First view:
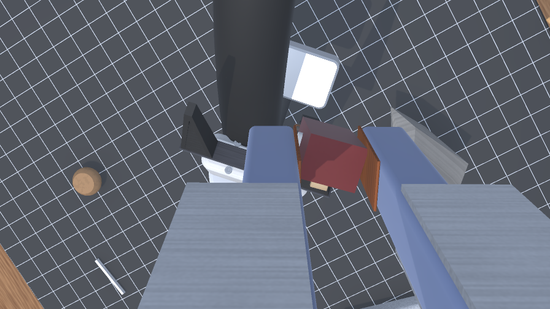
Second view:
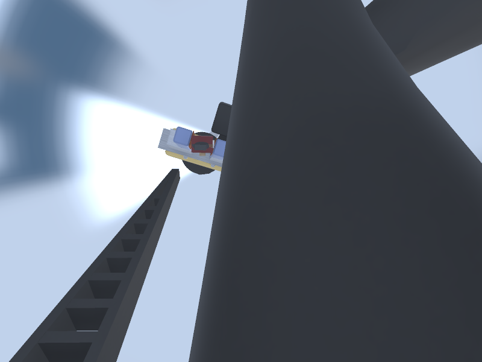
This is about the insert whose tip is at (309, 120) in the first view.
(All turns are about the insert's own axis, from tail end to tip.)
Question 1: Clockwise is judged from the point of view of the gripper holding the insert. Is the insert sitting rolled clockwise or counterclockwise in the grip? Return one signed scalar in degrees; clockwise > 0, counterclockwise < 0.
15.2
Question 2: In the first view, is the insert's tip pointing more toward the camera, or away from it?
Away
